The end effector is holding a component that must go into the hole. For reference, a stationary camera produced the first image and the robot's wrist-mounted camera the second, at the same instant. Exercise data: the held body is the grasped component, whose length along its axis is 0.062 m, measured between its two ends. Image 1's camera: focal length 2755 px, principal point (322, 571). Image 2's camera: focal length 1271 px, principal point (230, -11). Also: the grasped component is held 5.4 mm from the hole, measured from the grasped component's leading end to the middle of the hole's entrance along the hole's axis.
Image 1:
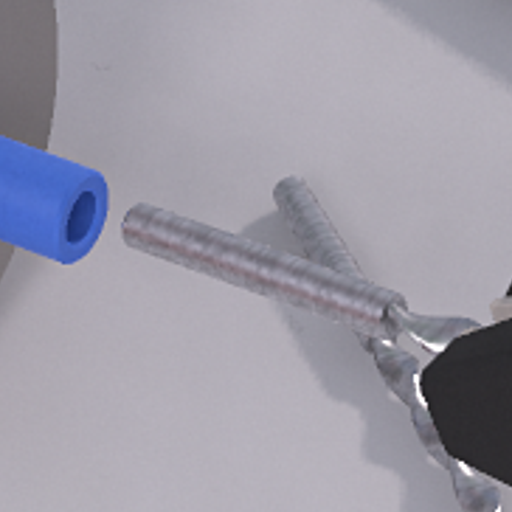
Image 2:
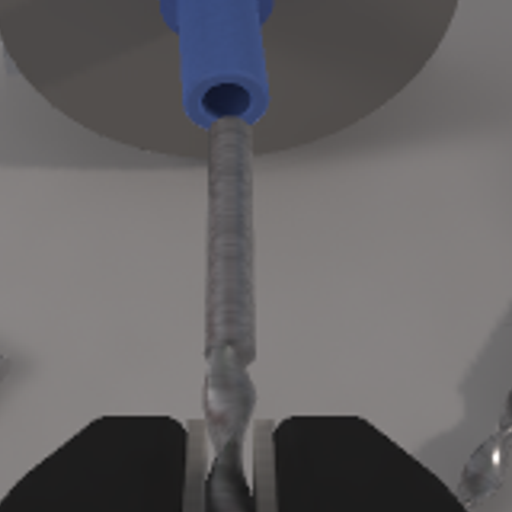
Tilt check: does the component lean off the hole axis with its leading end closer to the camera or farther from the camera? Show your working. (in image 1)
Leading end at (133, 223)
30 mm back along its center line: (415, 325)
If it were straight, that would be at (427, 332)
The difference has a component of 12.1 px closer to the camera
At about 4.06 px/mm, that's 12.1 / 4.06 = 3.0 mm
Its back end leans asin(3.0 / 30) = 6° that way, so its leading end points farther from the camera
Answer: Farther

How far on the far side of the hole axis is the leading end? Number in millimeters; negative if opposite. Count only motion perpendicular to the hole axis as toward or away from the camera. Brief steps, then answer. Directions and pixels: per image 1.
Image 1: leading end at (133, 223), hole at (84, 218)
Image 2: leading end at (230, 129), hole at (226, 103)
Let g be the gap along the axis, d the offset away from image 1's camera, and s the offset downward in image 1
s ≈ -1.2 mm
In image 1 it looks 4.2 mm out along the axis: 0.89 g + 0.46 d = 4.2
In image 2 it looks 0.1 mm across the axis (right is positive): 0.69 d - 0.73 s = 0.1
Solving: g = 5.3 mm, d = -1.1 mm
Answer: -1.1

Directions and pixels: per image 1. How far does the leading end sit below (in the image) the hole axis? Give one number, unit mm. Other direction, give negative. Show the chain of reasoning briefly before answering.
Leading end at (133, 223), hole at (84, 218)
Gap along the axis ≈ 5.4 mm
Pushed straight in, it lands at (83, 204)
Its miss has a component of 12.8 px up in the image
Scale that way ≈ 11.09 px/mm
Offset = 12.8 / 11.09 = 1.2 mm
Answer: -1.2

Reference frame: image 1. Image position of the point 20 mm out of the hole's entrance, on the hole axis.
(273, 289)

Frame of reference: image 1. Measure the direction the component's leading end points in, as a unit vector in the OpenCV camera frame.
[-0.83, -0.34, 0.44]

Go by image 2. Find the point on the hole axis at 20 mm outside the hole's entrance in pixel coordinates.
(241, 256)

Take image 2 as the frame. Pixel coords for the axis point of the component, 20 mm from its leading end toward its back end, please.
(230, 283)

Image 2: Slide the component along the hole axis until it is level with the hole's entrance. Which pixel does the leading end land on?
(226, 92)

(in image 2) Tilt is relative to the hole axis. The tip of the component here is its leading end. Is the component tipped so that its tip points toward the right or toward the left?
Its tip points toward the right.

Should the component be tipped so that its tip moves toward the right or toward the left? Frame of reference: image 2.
Its tip should move toward the left.

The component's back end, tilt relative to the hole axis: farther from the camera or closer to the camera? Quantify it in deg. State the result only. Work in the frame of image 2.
4° closer

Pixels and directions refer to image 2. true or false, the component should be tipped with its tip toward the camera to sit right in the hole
true
